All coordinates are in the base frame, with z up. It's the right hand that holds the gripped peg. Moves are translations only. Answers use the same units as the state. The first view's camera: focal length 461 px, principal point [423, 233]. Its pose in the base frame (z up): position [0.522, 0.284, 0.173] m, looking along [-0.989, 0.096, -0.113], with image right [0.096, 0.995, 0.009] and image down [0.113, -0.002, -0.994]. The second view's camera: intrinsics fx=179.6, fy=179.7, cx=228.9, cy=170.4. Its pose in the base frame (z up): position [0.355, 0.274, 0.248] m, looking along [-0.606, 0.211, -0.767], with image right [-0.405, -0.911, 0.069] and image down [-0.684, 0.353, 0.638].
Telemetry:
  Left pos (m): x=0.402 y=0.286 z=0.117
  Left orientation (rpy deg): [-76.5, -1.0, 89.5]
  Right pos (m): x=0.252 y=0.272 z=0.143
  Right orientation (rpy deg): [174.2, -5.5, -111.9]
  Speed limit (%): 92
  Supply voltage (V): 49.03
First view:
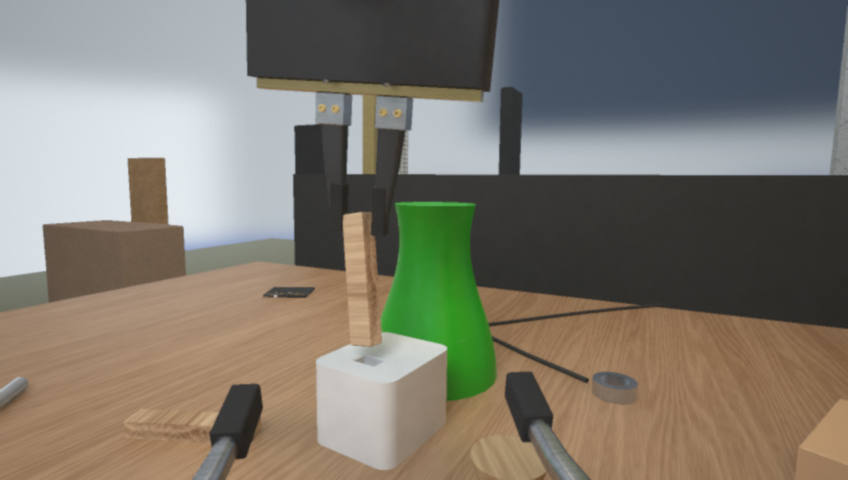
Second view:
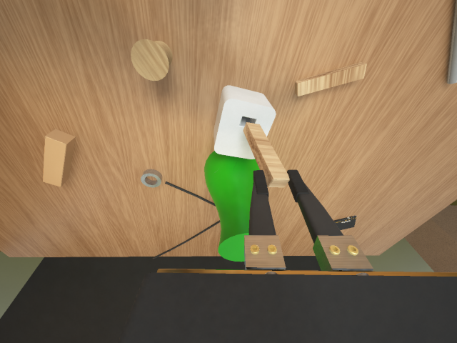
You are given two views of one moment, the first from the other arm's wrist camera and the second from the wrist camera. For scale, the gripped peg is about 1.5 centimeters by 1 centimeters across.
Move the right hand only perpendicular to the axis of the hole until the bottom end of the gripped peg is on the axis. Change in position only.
x=0.002 y=0.001 z=0.000
